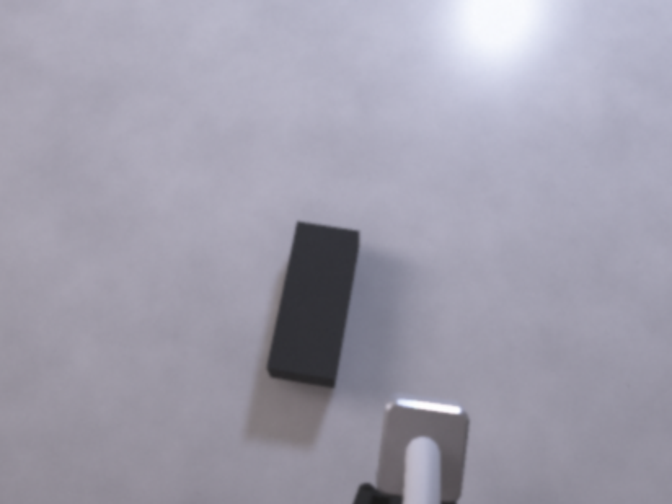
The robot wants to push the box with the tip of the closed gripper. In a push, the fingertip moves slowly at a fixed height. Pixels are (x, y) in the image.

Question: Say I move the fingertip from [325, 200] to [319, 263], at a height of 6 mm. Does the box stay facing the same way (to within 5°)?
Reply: Yes.
